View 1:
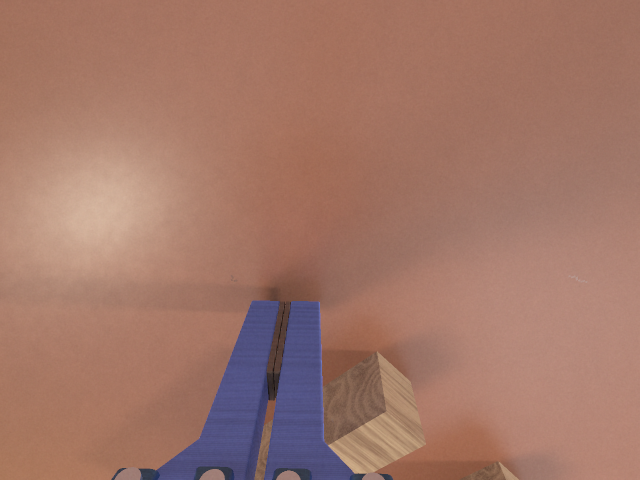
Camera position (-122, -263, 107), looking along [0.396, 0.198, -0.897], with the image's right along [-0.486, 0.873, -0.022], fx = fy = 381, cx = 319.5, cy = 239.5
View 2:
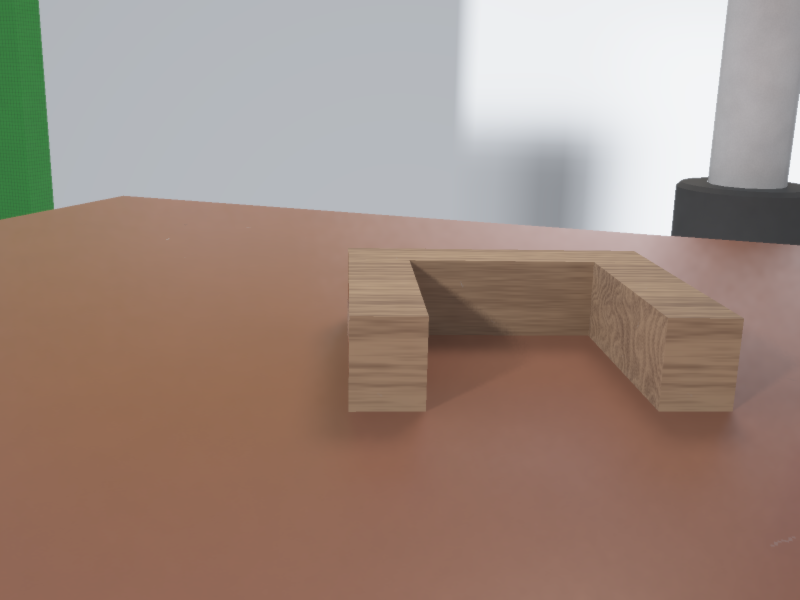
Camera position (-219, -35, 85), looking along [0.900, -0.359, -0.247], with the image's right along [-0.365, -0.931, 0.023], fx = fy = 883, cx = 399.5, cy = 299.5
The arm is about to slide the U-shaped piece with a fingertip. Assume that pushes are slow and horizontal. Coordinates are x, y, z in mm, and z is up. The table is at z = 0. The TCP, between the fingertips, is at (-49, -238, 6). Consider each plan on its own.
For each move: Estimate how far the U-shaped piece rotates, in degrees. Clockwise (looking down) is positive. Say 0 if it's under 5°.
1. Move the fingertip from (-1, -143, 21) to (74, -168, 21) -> 19
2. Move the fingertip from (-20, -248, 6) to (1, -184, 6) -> 14
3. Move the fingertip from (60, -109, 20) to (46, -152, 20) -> 15
